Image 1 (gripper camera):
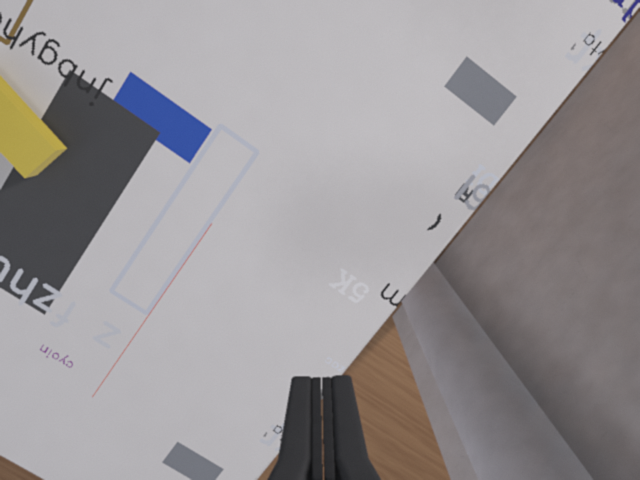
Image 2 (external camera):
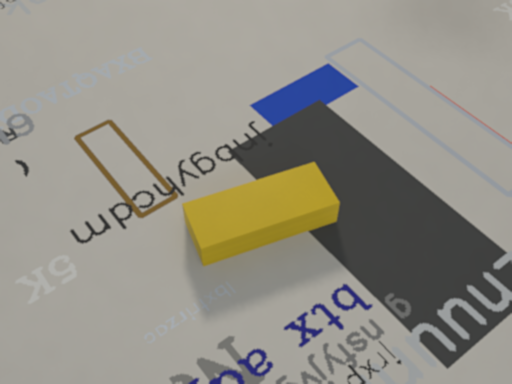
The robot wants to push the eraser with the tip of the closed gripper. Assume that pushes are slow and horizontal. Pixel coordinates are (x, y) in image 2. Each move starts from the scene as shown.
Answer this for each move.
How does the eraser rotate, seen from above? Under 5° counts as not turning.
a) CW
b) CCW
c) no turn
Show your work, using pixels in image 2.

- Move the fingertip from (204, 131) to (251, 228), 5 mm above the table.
Center of mass: (260, 212)
Looking along the push, its line passes 5 mm right of the center of mass.
Pushing on the right turns it counterclockwise.
Answer: b

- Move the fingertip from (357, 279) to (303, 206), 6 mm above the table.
Center of mass: (260, 212)
Looking along the push, its line passes 15 mm right of the center of mass.
Pushing on the right turns it counterclockwise.
Answer: b
